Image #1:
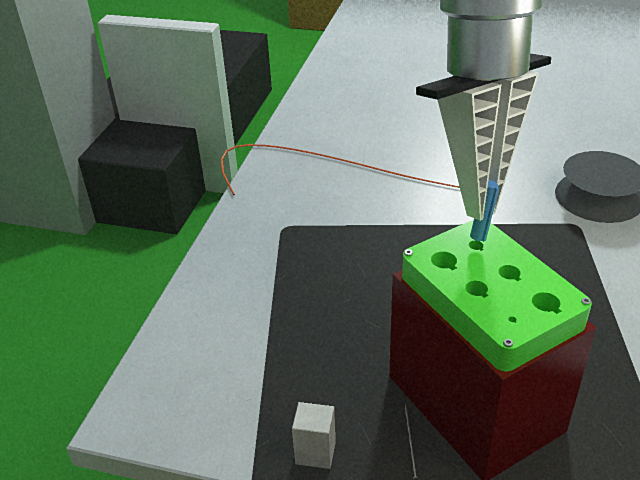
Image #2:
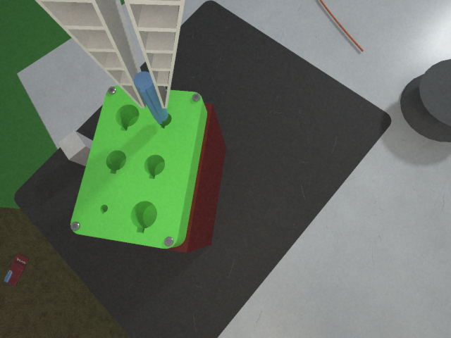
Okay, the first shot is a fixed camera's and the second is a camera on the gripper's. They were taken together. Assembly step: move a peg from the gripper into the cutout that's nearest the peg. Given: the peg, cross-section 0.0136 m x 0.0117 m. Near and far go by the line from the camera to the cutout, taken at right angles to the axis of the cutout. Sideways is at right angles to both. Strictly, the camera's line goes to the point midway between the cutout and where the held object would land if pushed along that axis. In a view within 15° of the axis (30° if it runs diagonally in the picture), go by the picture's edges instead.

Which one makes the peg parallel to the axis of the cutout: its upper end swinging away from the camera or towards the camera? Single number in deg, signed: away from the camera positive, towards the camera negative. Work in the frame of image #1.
-6
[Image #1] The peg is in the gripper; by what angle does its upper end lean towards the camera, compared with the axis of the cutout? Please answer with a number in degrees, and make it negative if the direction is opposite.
-6
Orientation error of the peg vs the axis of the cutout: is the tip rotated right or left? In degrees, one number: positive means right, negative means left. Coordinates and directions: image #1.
-6
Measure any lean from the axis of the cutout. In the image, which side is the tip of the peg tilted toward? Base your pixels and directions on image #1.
Left
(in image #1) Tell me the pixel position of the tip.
[477, 236]
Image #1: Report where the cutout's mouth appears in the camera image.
[476, 245]
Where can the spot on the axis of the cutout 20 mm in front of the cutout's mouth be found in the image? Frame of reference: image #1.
[478, 225]
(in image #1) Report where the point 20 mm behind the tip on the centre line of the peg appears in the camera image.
[482, 215]
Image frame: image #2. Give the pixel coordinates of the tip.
[160, 114]
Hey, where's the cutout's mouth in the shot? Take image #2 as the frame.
[164, 119]
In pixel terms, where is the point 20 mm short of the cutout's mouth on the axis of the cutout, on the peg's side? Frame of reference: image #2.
[155, 107]
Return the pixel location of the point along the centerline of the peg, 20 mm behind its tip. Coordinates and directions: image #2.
[154, 102]
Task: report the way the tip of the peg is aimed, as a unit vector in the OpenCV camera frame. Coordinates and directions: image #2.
[-0.04, 0.22, 0.97]
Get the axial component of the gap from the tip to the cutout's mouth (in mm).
8.7
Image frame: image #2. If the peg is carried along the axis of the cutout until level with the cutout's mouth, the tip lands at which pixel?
[164, 119]
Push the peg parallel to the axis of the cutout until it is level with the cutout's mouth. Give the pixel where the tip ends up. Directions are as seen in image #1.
[476, 245]
